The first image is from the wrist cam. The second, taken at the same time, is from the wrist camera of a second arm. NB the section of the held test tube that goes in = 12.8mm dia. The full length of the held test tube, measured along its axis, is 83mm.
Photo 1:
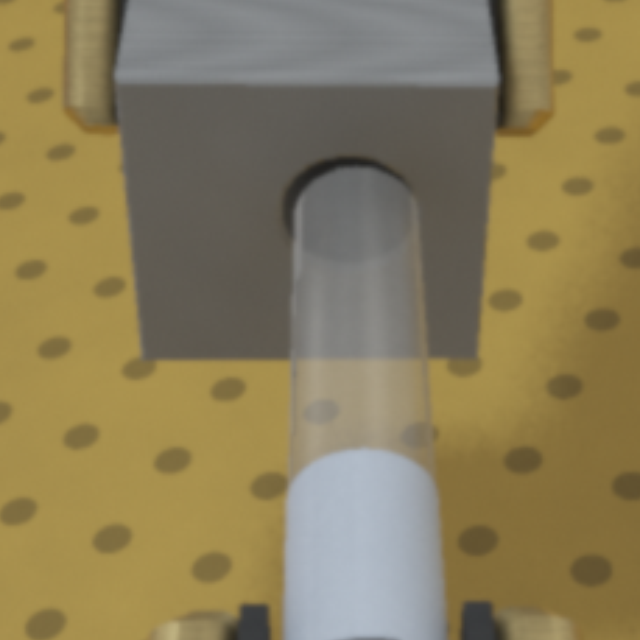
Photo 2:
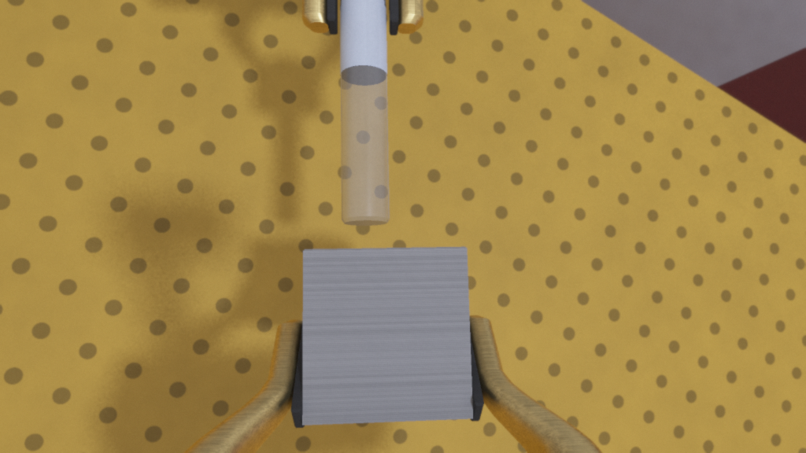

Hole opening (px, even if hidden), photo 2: (368, 252)
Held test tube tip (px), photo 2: (365, 223)
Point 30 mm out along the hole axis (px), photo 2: (367, 147)
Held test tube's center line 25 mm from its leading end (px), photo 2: (364, 132)
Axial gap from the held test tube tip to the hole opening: 7.4 mm
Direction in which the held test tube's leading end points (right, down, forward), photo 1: [-0.05, -0.64, 0.77]

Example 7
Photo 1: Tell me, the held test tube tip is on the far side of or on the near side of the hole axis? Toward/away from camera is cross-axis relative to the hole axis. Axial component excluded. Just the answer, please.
Near side

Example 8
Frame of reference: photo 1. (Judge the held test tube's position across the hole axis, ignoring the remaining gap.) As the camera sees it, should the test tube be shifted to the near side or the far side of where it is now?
the far side
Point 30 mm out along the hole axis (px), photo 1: (351, 403)
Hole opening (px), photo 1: (348, 215)
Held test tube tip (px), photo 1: (356, 212)
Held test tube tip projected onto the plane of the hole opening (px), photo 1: (355, 170)

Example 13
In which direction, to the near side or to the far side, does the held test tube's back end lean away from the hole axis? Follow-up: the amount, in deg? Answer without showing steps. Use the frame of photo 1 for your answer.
0 degrees
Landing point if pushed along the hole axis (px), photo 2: (366, 251)
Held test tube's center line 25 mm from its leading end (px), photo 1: (360, 375)

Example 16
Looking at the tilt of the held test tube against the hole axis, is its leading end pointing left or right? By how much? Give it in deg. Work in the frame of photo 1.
0 degrees
